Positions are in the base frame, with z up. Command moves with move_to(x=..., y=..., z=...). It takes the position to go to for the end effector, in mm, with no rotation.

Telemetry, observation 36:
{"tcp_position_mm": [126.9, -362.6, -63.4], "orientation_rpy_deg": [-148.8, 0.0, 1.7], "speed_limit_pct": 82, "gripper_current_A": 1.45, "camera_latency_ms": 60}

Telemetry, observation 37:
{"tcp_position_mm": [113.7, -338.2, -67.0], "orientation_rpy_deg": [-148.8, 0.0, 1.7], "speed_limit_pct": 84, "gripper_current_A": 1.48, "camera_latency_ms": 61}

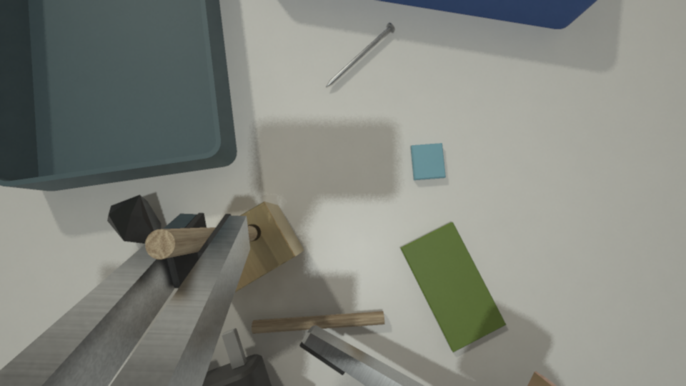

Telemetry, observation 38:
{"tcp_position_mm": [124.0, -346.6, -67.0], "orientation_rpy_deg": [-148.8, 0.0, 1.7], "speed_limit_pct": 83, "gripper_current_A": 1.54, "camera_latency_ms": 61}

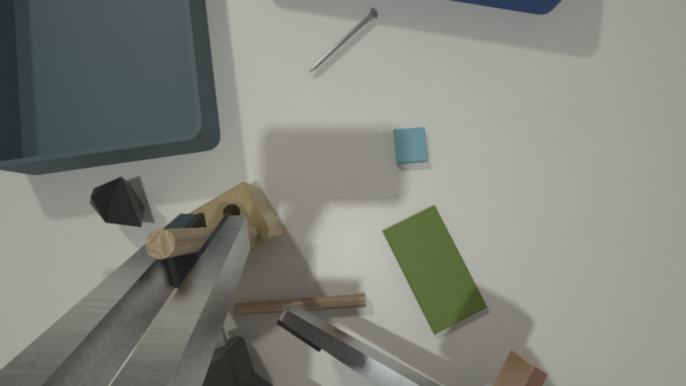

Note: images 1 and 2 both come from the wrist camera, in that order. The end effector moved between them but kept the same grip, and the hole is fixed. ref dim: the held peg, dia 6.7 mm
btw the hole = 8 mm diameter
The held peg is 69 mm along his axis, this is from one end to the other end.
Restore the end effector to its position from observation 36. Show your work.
Now at [124.0, -346.6, -67.0]
Move by [2.9, -16.0, 3.6]
x: 124.0 + 2.9 = 126.9
y: -346.6 - 16.0 = -362.6
z: -67.0 + 3.6 = -63.4
=> move_to(x=126.9, y=-362.6, z=-63.4)
